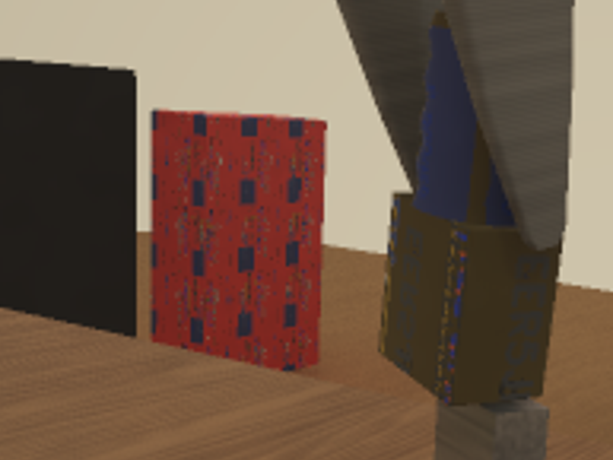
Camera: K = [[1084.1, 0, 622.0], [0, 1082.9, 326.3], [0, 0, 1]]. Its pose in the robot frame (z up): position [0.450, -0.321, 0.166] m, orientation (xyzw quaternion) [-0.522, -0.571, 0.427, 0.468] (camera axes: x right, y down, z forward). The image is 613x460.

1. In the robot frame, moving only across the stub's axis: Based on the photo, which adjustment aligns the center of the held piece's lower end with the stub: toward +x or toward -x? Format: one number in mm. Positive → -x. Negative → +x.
-2.7
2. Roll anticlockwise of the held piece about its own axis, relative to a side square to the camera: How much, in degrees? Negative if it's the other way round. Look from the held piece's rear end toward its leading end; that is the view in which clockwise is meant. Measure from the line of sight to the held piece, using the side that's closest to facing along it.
30
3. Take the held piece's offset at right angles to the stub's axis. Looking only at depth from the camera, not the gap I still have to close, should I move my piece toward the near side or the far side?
Toward the near side.
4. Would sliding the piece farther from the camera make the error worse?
Yes
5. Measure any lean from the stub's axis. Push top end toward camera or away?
away
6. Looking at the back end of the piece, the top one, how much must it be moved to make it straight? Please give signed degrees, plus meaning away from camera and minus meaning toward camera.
+5°
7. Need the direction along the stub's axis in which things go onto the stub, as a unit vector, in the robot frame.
[0.00, 0.00, -1.00]
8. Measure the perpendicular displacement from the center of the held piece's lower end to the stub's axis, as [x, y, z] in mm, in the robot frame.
[2.7, 5.1, 0.0]
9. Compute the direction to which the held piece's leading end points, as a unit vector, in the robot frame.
[-0.08, -0.06, -1.00]
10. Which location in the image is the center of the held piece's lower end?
[458, 374]
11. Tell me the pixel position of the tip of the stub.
[492, 395]
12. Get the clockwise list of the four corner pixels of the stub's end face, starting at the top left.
[438, 383], [489, 378], [549, 408], [495, 414]
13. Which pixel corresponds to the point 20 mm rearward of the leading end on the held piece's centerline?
[474, 227]
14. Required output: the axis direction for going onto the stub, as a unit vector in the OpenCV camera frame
[-0.09, 0.98, 0.20]
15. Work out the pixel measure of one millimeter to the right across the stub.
7.7
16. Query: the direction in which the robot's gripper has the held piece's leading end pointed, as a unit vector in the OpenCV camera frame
[-0.15, 0.95, 0.27]
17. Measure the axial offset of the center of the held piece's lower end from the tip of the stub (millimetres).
1.7
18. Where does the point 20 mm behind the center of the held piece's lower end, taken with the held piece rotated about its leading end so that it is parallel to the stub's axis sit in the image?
[467, 225]
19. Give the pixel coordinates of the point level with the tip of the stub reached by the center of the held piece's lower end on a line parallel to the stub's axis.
[457, 386]
